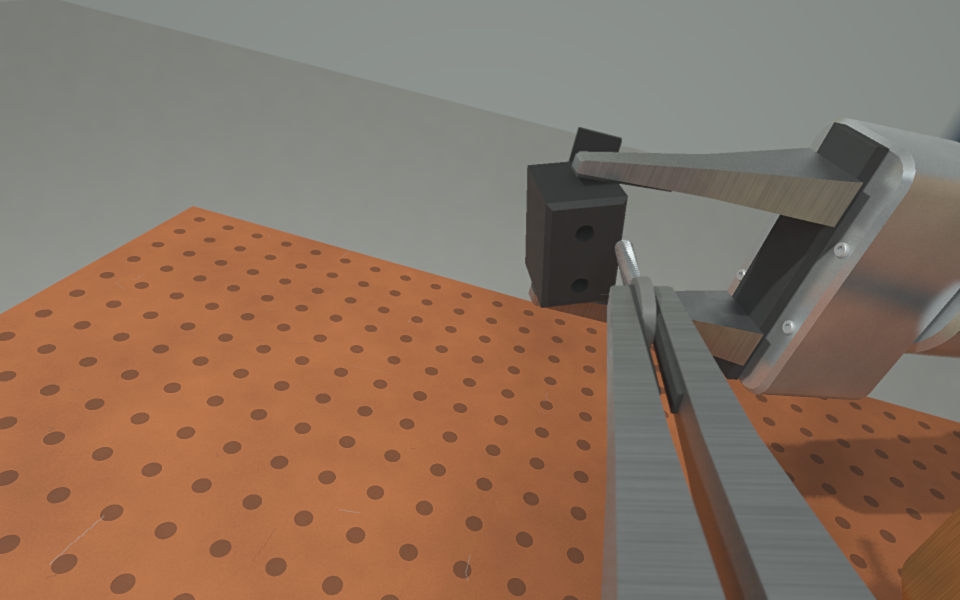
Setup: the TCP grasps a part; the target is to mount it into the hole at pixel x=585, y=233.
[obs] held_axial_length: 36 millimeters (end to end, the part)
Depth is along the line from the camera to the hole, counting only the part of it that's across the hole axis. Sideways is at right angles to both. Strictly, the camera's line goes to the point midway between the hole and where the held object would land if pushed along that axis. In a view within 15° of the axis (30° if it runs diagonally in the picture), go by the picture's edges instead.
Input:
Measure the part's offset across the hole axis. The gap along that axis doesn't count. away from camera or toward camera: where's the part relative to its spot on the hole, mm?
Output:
toward camera, 4.3 mm
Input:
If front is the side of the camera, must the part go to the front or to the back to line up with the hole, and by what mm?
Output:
To the back, 4.3 mm.
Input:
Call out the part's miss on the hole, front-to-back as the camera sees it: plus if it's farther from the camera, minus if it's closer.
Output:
-4.3 mm
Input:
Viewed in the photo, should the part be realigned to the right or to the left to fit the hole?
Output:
Left
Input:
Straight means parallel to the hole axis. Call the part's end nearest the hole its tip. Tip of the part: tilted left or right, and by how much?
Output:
Right by 10.6°
